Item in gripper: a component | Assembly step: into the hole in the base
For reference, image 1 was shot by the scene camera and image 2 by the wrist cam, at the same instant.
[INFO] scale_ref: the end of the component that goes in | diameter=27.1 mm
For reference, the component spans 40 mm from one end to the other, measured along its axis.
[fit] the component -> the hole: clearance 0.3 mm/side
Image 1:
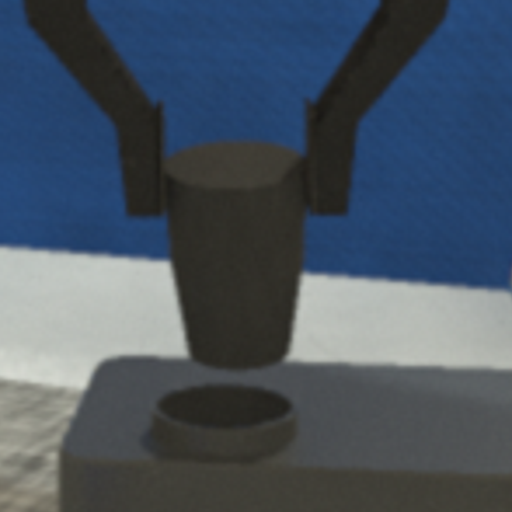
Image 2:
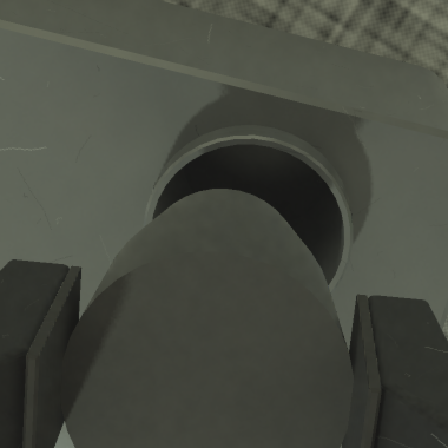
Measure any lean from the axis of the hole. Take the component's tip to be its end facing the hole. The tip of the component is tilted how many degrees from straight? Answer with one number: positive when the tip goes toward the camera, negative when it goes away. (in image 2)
-5°
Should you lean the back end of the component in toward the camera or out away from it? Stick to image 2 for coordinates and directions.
away
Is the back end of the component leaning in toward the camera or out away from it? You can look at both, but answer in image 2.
toward
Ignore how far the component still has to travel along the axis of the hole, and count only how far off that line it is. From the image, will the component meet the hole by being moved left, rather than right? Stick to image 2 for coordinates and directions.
No
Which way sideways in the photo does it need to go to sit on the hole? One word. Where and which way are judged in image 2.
right
